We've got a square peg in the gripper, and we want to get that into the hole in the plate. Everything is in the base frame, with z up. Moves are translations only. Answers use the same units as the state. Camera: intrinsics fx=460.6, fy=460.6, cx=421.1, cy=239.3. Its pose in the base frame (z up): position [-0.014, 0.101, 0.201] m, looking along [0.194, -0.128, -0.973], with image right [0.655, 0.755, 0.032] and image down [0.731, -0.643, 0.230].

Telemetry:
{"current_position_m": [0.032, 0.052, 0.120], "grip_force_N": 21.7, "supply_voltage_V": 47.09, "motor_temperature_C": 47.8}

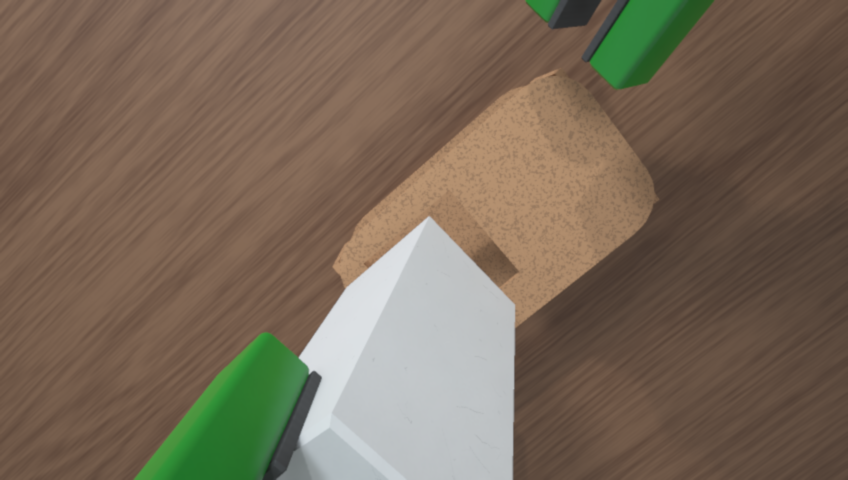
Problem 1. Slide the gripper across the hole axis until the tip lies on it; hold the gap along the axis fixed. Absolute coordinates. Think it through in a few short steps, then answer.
Now at [0.032, 0.052, 0.120]
Move by [0.000, 0.008, 0.000]
x: 0.032 + 0.000 = 0.032
y: 0.052 + 0.008 = 0.060
z: 0.120 + 0.000 = 0.120
Final answer: [0.032, 0.060, 0.120]
